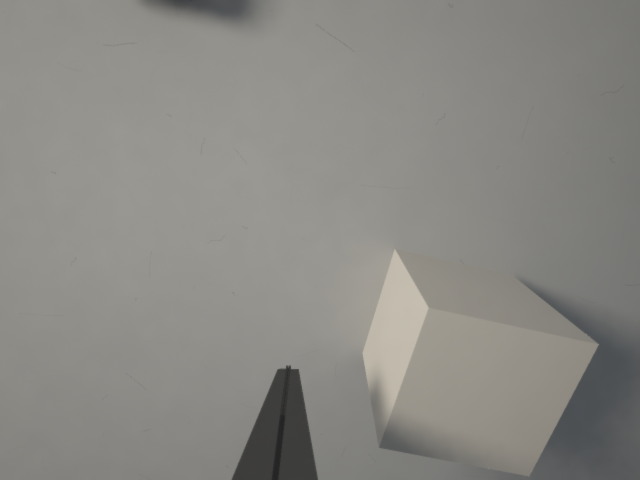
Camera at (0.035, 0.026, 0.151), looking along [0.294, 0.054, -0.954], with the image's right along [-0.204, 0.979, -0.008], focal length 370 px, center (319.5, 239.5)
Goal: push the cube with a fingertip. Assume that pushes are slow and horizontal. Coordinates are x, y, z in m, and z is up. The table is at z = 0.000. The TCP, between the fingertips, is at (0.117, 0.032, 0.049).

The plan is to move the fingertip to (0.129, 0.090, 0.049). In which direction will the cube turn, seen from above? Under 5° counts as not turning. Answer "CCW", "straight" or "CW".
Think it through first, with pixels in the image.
The push goes from (289, 383) to (447, 438).
In the image, it goes mostly right.
The center of mass is at (454, 349). Projected to the push's height, it's at (476, 388).
The push's line passes below the center of mass.
Pushing right, below the center of mass, turns it counterclockwise.
Answer: CCW

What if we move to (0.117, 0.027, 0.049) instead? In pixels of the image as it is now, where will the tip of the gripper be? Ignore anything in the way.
(272, 380)

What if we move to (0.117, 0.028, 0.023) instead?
(284, 337)

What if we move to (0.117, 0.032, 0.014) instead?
(296, 327)

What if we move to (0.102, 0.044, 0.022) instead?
(332, 309)

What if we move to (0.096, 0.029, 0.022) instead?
(297, 289)

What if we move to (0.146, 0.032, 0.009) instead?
(285, 377)
